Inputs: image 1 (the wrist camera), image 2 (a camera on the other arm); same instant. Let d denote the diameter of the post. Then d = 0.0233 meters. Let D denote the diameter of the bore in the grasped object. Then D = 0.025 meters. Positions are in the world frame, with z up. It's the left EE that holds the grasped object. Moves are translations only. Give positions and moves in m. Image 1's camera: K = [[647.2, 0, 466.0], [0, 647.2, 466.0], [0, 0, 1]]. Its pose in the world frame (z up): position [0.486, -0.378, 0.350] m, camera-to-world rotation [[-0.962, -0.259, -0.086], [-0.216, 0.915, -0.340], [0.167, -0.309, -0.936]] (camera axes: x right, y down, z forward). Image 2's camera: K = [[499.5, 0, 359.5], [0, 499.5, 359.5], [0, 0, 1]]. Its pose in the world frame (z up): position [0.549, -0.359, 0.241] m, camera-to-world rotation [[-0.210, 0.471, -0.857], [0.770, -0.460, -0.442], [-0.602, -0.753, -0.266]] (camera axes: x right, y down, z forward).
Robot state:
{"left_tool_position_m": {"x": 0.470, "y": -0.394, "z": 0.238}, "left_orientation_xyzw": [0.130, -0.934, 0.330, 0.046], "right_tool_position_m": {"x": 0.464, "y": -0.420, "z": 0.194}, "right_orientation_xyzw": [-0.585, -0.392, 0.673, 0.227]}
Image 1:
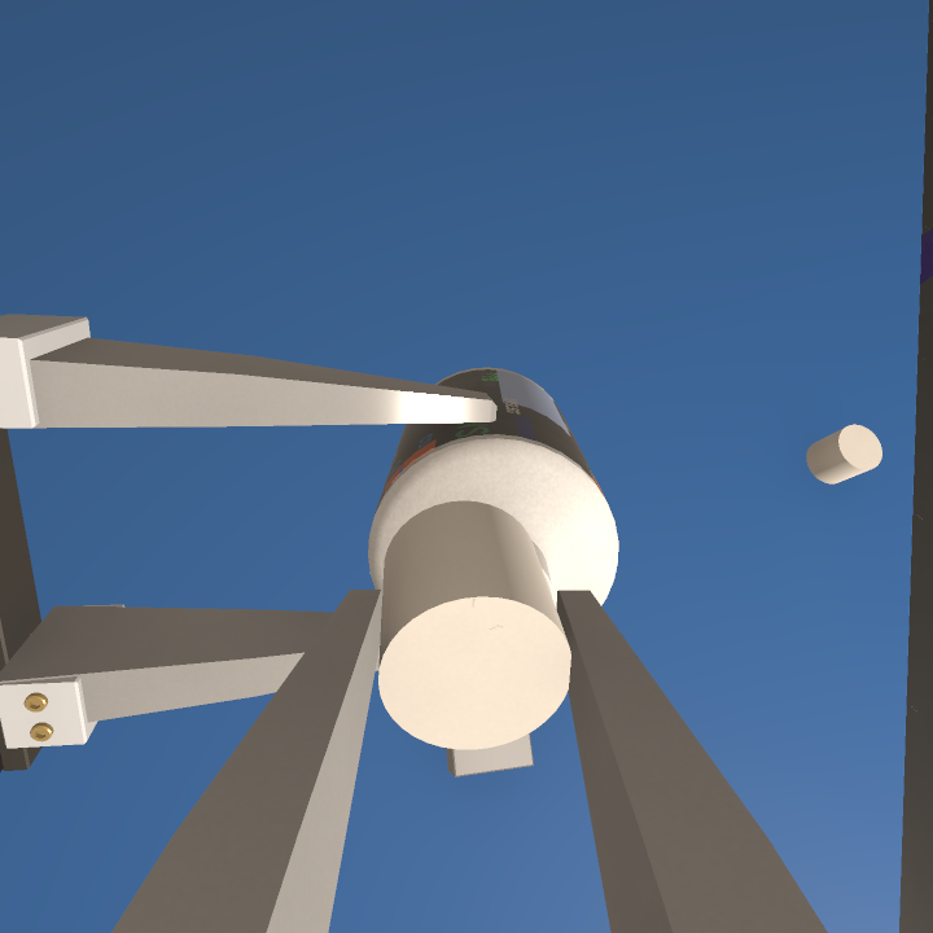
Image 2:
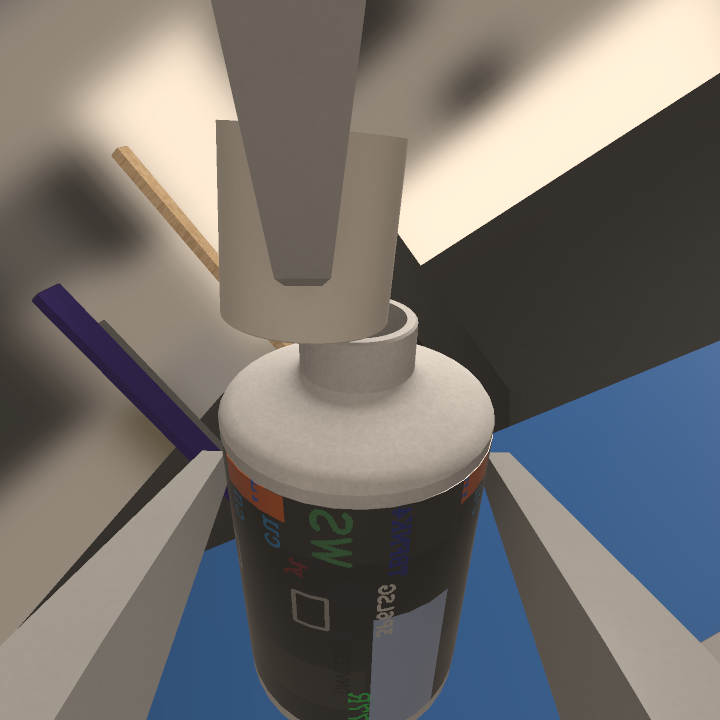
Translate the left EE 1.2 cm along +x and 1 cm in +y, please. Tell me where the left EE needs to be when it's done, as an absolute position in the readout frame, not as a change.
{"x": 0.482, "y": -0.384, "z": 0.238}
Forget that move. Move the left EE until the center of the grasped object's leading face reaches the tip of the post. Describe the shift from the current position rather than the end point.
{"x": -0.009, "y": 0.004, "z": -0.008}
